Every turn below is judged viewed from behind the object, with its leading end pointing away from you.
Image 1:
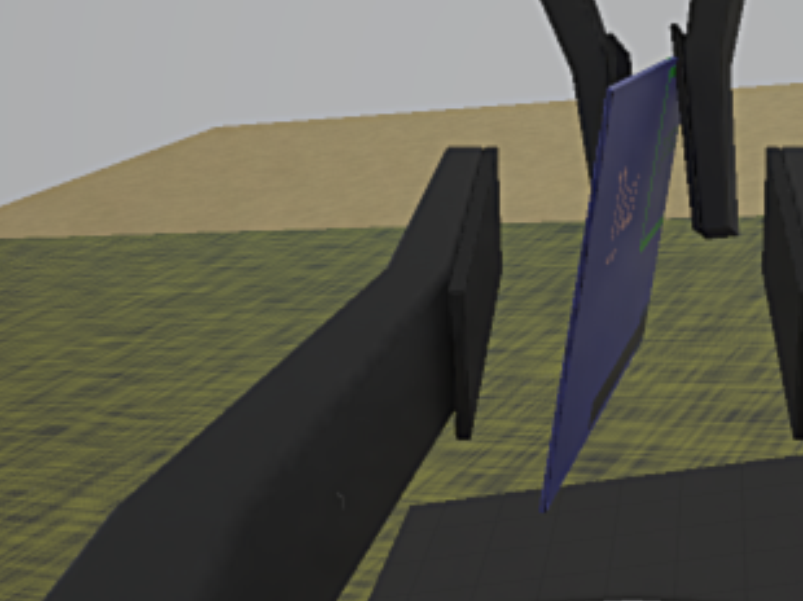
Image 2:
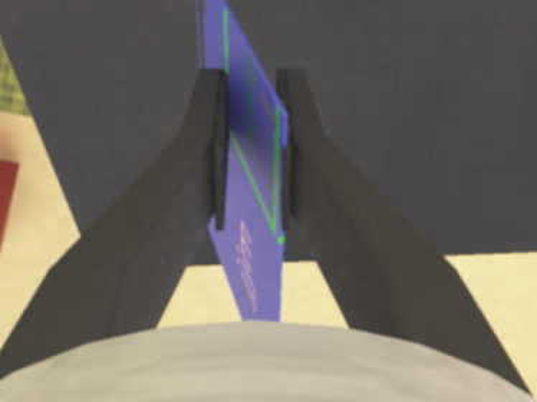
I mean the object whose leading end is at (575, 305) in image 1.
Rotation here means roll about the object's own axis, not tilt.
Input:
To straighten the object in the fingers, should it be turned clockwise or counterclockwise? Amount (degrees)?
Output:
clockwise, 18°
